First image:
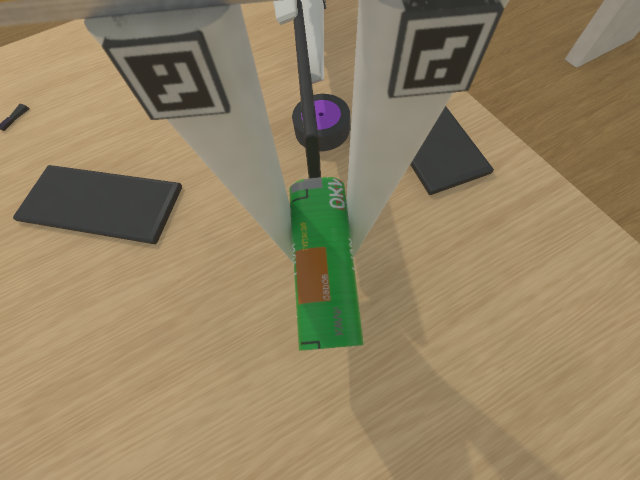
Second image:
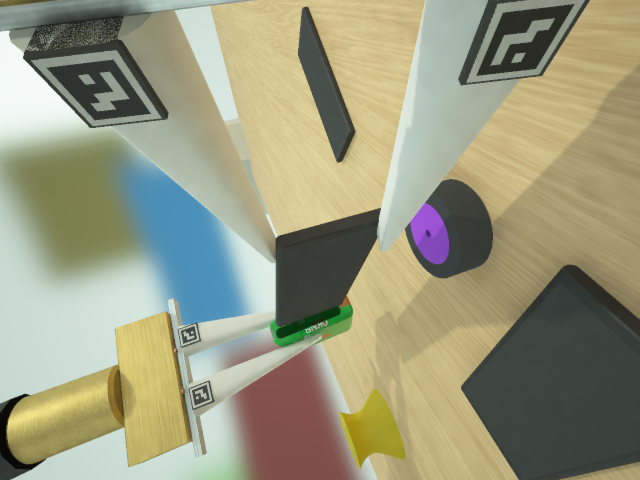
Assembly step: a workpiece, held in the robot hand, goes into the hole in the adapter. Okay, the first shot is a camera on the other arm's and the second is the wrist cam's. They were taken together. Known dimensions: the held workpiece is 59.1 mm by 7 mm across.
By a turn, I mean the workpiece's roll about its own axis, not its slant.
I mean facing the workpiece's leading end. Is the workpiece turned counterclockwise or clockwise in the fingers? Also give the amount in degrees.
Clockwise, 17°

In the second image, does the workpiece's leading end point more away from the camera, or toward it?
Away

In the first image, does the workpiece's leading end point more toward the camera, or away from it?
Toward
